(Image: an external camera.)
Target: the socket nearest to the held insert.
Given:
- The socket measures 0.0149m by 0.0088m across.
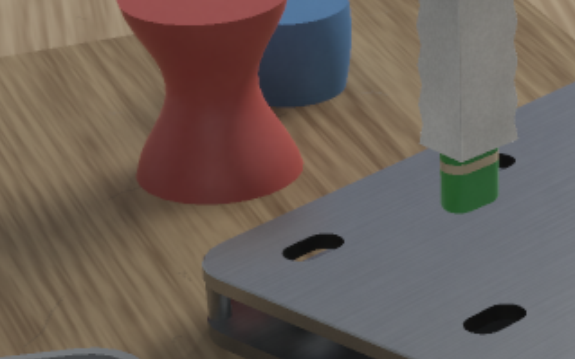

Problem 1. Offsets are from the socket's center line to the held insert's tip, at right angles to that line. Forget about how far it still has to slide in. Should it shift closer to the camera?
Yes
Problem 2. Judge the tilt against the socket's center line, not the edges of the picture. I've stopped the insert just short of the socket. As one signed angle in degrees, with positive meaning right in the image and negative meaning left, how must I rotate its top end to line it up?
-2°
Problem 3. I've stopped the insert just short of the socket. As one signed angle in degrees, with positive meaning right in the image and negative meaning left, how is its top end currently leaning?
2°
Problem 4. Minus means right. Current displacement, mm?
3.9 mm
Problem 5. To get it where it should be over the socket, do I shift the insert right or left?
right
